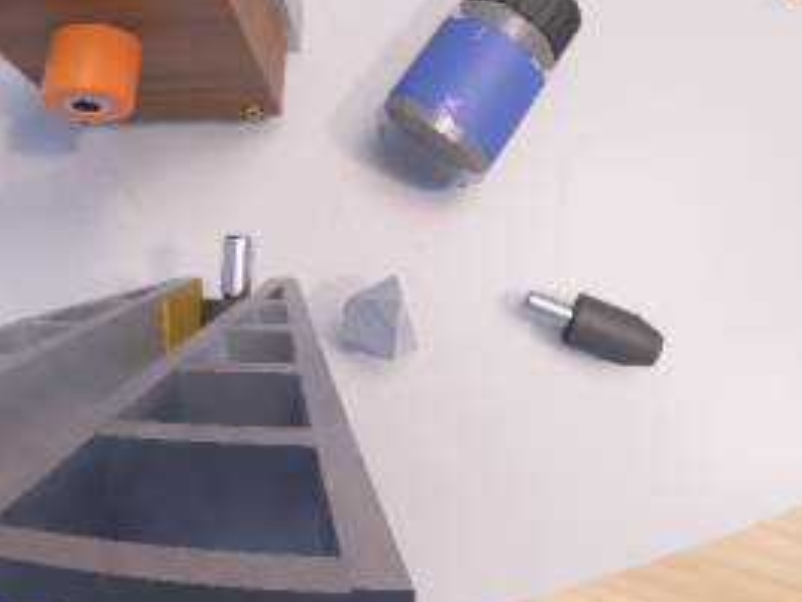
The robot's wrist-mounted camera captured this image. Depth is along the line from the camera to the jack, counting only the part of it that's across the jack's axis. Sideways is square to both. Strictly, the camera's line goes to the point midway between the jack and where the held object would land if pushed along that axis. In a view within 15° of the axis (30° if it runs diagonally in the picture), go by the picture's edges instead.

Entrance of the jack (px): (86, 106)
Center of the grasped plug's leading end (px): (239, 235)
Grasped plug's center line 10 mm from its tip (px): (235, 293)
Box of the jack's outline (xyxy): [70, 100, 102, 112]
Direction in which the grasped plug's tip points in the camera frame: [0.05, -1.00, 0.03]
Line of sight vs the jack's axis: 70 degrees
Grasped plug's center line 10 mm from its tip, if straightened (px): (237, 293)
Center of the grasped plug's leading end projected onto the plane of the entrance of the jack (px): (246, 117)
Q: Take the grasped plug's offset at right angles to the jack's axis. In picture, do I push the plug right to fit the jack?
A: No
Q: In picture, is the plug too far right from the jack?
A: Yes
